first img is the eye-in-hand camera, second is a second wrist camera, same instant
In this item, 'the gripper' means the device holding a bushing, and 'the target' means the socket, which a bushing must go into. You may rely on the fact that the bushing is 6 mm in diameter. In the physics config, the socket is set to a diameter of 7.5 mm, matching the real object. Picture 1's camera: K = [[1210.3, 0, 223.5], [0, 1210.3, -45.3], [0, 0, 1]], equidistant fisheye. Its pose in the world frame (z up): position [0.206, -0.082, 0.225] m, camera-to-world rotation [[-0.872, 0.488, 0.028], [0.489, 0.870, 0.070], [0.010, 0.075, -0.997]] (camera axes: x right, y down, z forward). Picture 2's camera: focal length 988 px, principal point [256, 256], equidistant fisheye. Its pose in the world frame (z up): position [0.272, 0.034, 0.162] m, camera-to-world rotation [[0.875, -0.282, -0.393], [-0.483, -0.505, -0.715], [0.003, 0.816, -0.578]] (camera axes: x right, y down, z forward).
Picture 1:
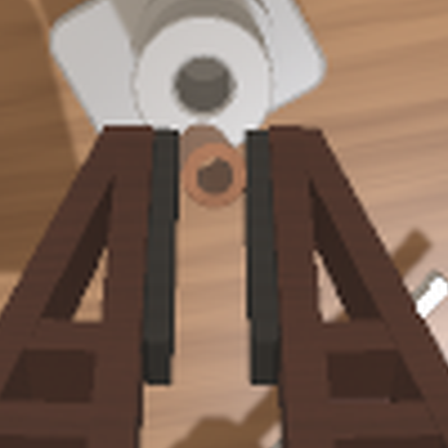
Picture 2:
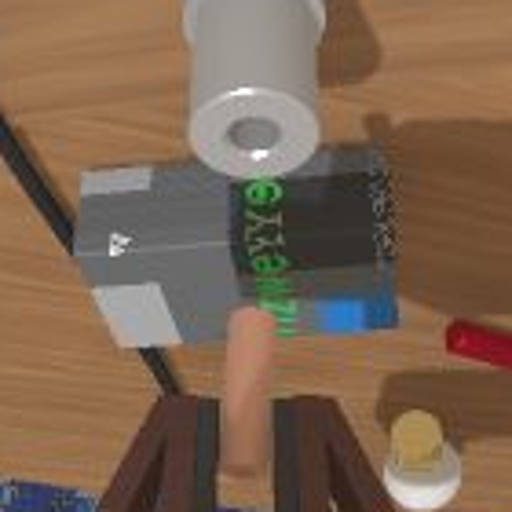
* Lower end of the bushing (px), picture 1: [201, 151]
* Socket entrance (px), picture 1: [203, 85]
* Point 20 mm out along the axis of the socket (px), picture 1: [202, 116]
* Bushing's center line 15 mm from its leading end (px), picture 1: [211, 169]
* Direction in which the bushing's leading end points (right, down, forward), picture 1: [-0.08, 0.05, 1.00]
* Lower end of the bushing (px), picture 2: [254, 318]
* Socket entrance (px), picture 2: [254, 138]
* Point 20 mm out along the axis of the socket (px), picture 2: [254, 251]
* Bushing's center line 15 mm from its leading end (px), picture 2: [245, 434]
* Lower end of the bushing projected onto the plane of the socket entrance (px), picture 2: [253, 131]
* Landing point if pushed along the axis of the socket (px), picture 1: [203, 96]
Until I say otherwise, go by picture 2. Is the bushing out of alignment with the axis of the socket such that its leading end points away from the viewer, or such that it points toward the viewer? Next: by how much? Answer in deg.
Toward, 7 deg
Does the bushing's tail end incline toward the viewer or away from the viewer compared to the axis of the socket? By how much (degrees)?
Away, 7 deg
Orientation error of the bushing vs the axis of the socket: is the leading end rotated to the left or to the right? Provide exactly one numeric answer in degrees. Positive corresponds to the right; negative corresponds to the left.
4
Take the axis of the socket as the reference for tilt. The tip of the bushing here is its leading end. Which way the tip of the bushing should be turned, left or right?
It should be turned to the left.
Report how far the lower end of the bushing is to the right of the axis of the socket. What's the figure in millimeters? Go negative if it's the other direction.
-0.1
